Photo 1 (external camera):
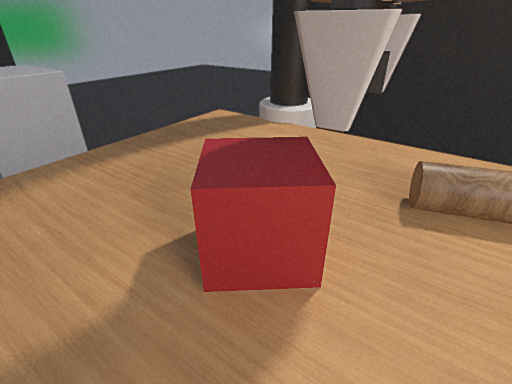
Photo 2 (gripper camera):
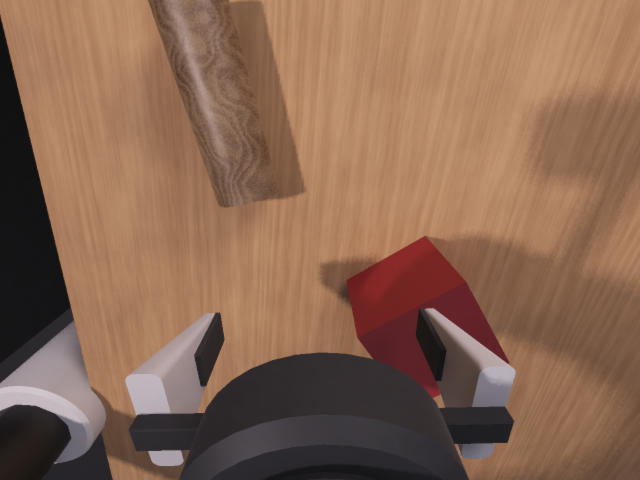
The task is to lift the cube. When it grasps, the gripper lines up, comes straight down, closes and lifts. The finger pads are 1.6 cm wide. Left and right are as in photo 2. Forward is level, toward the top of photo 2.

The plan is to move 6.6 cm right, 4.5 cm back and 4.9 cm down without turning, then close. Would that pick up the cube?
Yes.

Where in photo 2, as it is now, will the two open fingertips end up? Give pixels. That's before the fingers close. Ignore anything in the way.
(350, 334) and (485, 331)
